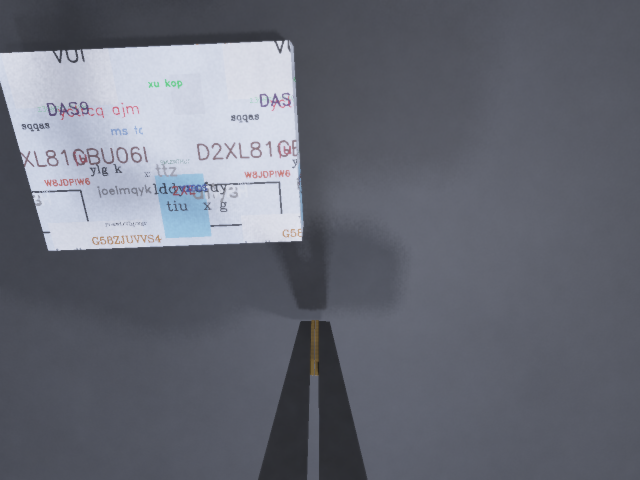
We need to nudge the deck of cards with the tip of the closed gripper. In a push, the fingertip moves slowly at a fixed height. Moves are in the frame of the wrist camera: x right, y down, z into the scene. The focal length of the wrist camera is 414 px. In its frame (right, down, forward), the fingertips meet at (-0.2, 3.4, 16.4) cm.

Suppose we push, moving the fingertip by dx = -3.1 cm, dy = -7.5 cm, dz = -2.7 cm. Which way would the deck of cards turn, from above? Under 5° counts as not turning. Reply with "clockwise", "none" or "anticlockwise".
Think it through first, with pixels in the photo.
The push goes from (315, 326) to (219, 116).
In the photo, it goes mostly up.
The center of mass is at (168, 150).
The push's line passes right of the center of mass.
Pushing up, right of the center of mass, turns it counterclockwise.
Answer: anticlockwise
